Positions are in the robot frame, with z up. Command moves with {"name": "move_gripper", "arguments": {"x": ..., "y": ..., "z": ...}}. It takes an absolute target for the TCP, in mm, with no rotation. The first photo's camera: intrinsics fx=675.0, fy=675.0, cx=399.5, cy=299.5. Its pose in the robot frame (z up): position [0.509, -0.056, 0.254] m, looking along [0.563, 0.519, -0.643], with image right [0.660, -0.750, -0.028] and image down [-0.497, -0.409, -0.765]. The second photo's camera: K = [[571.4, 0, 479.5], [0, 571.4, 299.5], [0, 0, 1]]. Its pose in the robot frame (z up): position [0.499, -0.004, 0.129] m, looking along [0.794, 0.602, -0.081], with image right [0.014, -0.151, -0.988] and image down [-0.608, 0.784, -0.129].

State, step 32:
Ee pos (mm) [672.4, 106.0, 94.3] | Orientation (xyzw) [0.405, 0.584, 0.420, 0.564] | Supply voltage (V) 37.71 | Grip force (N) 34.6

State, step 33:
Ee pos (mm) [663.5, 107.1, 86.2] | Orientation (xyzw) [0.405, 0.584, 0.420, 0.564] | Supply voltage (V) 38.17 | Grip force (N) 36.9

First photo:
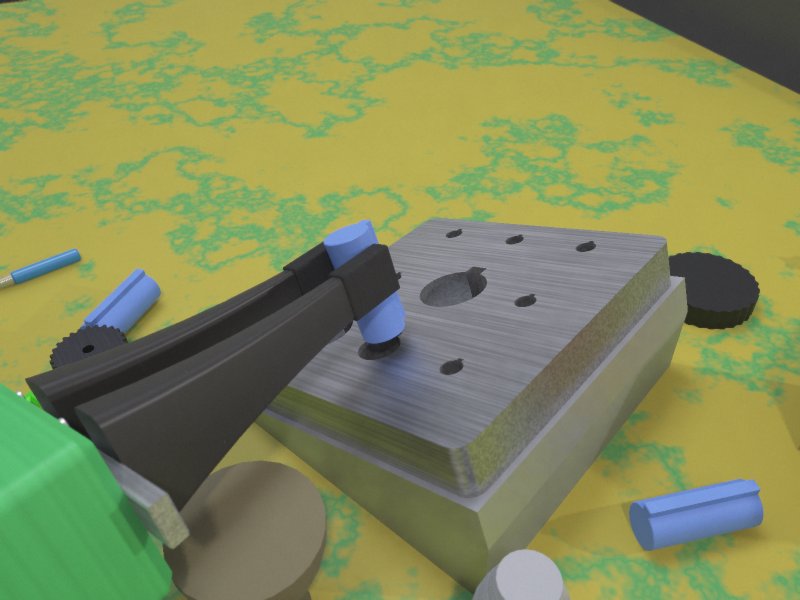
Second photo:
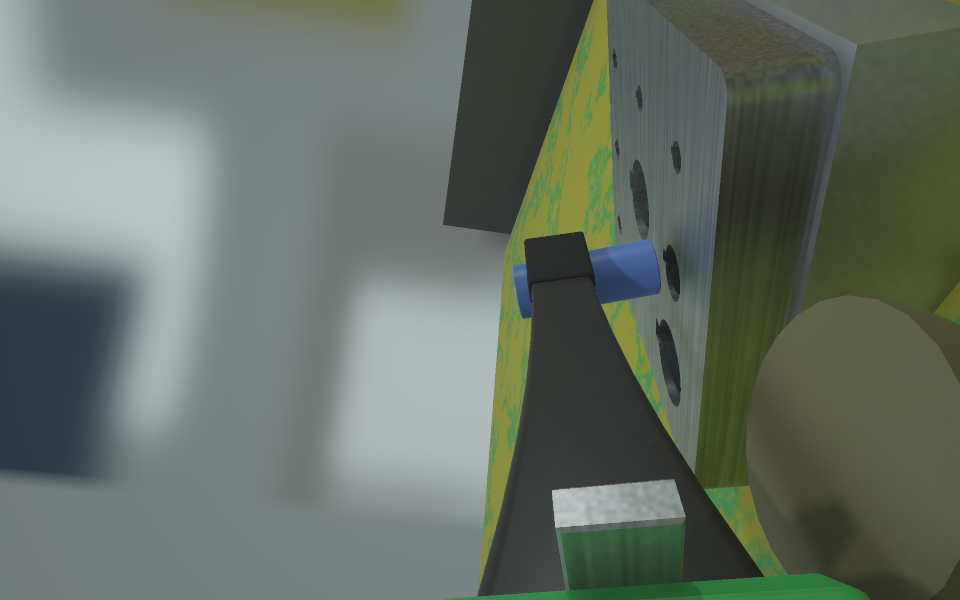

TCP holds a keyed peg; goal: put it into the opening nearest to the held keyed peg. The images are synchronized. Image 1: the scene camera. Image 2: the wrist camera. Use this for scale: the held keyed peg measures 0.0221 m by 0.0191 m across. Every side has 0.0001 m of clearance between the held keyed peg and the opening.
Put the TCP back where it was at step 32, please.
{"name": "move_gripper", "arguments": {"x": 672.4, "y": 106.0, "z": 94.3}}
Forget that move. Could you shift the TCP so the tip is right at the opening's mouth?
{"name": "move_gripper", "arguments": {"x": 658.5, "y": 105.7, "z": 81.4}}
